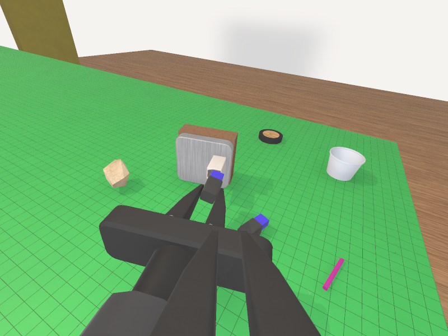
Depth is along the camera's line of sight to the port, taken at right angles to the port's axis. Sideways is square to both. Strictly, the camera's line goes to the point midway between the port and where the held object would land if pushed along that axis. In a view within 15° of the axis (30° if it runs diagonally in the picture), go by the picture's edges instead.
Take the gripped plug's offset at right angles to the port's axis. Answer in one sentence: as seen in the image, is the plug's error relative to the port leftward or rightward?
Its error is rightward.

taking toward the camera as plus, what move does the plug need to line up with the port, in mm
-7.0 mm

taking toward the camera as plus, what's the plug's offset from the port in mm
+7.0 mm

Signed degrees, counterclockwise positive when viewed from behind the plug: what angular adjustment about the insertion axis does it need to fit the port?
+17
